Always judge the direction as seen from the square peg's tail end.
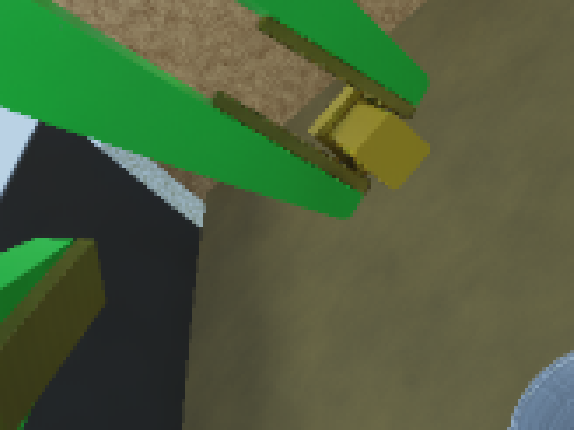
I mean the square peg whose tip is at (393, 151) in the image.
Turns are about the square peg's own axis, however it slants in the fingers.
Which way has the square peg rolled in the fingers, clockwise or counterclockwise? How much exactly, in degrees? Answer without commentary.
Counterclockwise, 11°
